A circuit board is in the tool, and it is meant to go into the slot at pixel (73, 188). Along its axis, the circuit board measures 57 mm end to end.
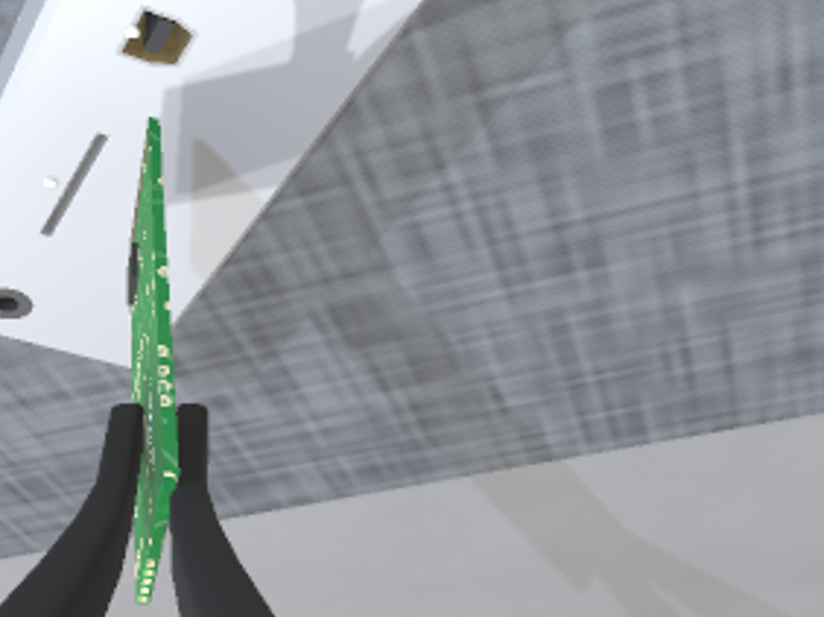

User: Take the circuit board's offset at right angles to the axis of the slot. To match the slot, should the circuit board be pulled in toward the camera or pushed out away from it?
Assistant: Pushed out

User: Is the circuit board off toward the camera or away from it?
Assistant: toward

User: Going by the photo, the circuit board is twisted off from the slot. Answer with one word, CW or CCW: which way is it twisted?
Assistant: CCW

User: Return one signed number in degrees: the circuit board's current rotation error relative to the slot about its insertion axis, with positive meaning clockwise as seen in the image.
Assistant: -16

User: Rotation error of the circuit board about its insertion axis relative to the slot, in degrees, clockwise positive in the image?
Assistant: -16

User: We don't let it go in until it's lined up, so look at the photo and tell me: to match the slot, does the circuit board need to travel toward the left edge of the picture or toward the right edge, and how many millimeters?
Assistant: Toward the left edge, 10.8 mm

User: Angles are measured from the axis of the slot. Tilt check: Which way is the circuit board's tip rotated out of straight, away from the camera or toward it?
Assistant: The tip is rotated 6° away from the camera.

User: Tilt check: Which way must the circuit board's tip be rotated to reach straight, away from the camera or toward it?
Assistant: The tip must be rotated 6° toward the camera.

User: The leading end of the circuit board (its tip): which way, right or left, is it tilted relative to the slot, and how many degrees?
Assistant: Left, 4°

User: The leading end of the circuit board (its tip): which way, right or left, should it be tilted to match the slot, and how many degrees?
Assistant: Right, 4°

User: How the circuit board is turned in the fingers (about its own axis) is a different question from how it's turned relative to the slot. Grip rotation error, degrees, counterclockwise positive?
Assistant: -9°

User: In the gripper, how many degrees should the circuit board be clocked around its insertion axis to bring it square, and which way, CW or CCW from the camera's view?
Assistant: 9° CCW
